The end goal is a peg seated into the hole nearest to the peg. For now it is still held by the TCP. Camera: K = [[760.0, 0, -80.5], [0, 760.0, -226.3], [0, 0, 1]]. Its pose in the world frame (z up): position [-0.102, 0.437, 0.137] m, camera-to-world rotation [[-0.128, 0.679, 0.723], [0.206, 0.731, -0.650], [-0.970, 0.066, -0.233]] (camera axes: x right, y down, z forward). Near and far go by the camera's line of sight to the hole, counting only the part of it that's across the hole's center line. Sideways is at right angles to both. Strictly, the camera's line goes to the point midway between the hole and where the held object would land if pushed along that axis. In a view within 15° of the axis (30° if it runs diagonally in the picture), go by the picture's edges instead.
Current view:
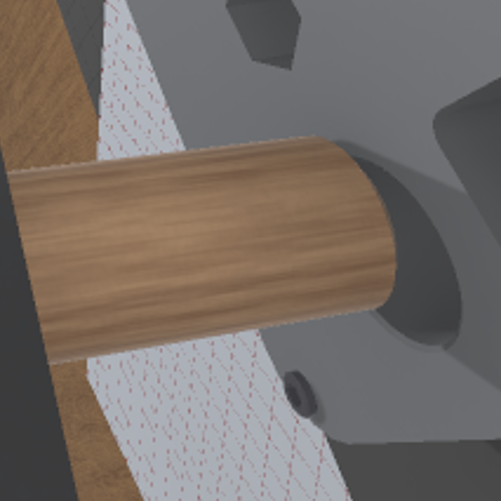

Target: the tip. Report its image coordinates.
(349, 216)
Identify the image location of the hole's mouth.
(384, 249)
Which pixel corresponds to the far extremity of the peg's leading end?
(316, 225)
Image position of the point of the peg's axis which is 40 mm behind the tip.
(40, 260)
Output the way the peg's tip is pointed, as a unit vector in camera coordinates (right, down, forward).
[0.98, -0.01, 0.20]
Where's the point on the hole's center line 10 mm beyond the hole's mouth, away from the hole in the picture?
(311, 268)
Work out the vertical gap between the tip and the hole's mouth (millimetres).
1 mm
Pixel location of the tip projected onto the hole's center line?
(379, 250)
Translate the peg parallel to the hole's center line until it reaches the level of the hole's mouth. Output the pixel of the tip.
(353, 215)
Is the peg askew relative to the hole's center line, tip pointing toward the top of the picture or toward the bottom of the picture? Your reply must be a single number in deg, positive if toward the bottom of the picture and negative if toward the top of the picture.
3.8
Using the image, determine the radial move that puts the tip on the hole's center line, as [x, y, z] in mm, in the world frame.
[-2.2, 4.2, 0.0]
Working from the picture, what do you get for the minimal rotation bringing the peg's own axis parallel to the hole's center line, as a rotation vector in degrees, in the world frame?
[-4, 1, 0]
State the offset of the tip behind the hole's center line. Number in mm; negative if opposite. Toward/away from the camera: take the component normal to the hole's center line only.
3
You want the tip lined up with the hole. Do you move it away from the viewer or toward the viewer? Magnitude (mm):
Toward, 3 mm
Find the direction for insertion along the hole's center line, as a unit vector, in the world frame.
[0.00, 0.00, -1.00]
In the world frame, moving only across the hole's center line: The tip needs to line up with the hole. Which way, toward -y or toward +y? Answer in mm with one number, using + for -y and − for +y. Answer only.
-4
